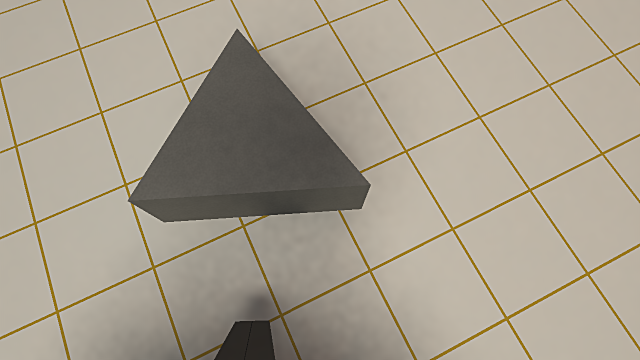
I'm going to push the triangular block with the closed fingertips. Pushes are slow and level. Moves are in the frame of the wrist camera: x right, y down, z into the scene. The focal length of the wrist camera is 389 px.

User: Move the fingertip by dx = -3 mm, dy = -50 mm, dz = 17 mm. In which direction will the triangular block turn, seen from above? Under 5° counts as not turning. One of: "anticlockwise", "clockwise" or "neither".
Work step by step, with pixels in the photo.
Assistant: The push goes from (254, 334) to (254, 171).
In the photo, it goes mostly up.
The center of mass is at (252, 150). Projected to the push's height, it's at (251, 146).
The push's line passes through the center of mass.
Pushing up, through the center of mass, slides it with almost no turn.
Answer: neither
